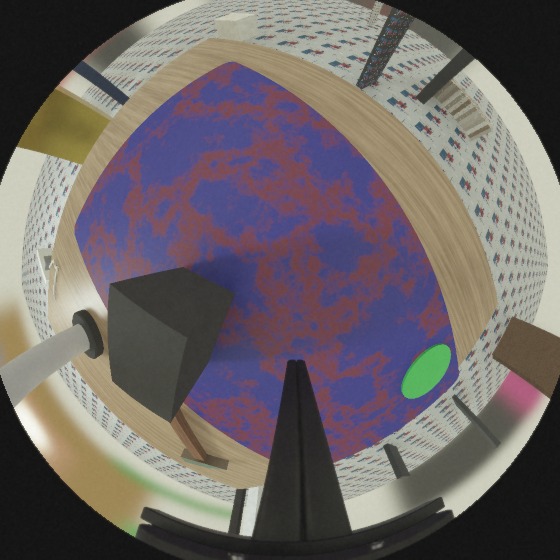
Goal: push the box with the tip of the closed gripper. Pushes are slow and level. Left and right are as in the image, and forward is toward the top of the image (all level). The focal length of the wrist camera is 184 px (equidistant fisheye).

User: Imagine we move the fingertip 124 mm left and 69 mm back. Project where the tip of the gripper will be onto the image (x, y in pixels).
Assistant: (157, 405)

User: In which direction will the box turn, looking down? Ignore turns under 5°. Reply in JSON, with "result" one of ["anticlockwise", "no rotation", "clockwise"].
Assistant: {"result": "clockwise"}
